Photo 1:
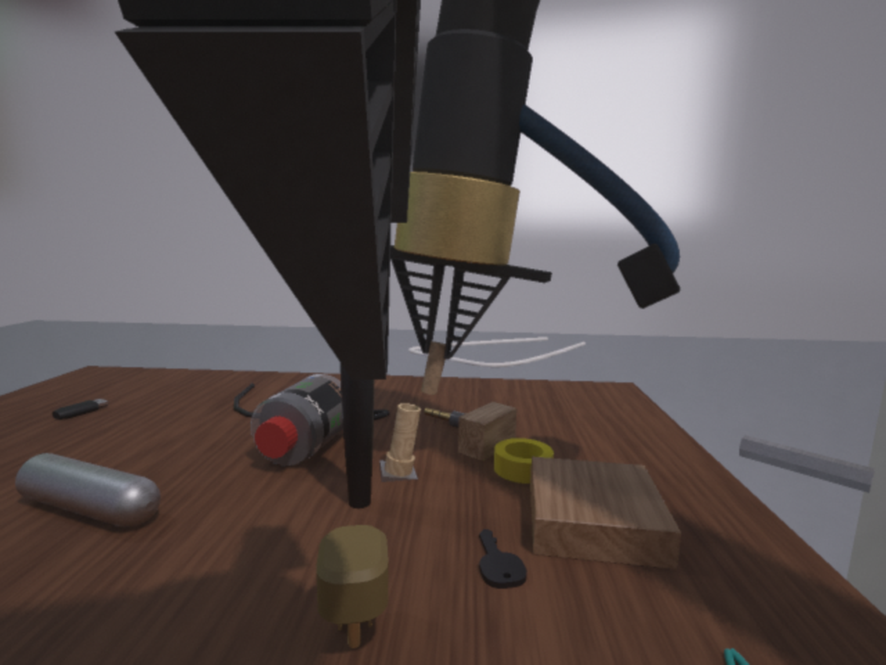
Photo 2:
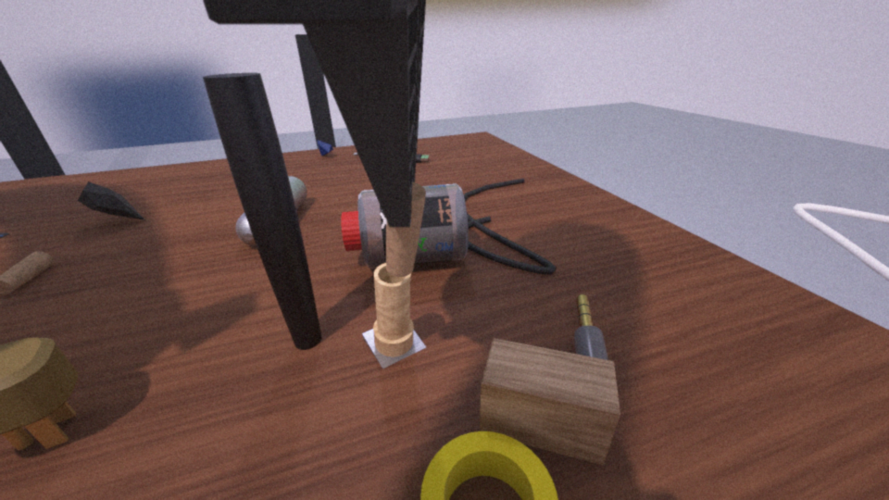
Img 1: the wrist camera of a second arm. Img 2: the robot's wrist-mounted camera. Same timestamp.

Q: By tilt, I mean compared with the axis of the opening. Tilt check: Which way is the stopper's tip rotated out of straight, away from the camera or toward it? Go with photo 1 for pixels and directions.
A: The tip is rotated 4° toward the camera.
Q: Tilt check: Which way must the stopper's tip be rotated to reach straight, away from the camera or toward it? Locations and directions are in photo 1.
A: The tip must be rotated 4° away from the camera.
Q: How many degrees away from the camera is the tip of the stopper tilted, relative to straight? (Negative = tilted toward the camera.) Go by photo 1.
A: -4°
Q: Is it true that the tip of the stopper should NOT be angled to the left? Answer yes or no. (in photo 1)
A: yes
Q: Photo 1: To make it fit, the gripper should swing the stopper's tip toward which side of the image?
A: Right
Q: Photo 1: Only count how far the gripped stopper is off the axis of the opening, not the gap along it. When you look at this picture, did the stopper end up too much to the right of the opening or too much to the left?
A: right
